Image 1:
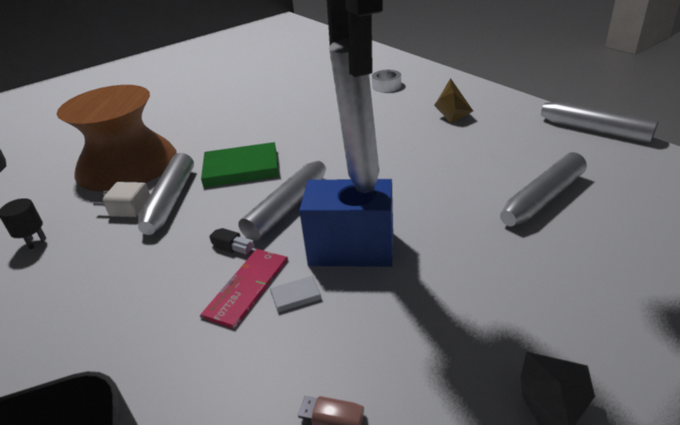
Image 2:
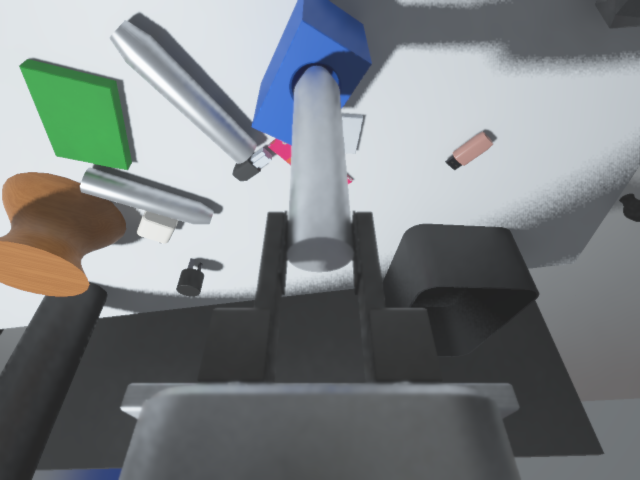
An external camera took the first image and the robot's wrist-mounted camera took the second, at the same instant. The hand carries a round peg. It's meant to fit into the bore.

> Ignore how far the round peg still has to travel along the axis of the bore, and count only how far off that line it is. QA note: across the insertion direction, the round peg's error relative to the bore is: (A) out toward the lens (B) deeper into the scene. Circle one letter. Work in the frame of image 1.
B
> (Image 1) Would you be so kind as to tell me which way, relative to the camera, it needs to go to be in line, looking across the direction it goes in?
Toward the camera
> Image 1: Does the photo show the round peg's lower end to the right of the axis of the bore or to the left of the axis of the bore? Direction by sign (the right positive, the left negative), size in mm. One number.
7.5
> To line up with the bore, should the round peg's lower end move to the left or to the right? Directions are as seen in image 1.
left
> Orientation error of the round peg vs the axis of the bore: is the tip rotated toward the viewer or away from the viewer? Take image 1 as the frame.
away
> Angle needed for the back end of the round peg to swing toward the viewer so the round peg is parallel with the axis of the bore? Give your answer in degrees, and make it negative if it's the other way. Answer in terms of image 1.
-2.2
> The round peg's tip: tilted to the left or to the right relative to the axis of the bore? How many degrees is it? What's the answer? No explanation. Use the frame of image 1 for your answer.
right, 3.2°
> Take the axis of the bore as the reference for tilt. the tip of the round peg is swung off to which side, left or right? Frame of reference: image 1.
right
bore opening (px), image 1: (356, 194)
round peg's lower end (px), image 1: (365, 187)
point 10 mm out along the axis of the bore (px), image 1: (355, 184)
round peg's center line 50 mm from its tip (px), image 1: (358, 131)
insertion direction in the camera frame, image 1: [0.08, 0.80, 0.59]
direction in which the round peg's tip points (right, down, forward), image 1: [0.13, 0.77, 0.62]
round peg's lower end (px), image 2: (316, 79)
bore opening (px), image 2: (315, 88)
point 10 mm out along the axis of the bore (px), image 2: (315, 97)
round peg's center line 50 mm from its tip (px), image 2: (317, 138)
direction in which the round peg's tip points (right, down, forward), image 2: [-0.02, -0.83, 0.56]
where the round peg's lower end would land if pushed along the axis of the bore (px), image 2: (316, 75)
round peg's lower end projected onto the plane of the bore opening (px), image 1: (366, 192)
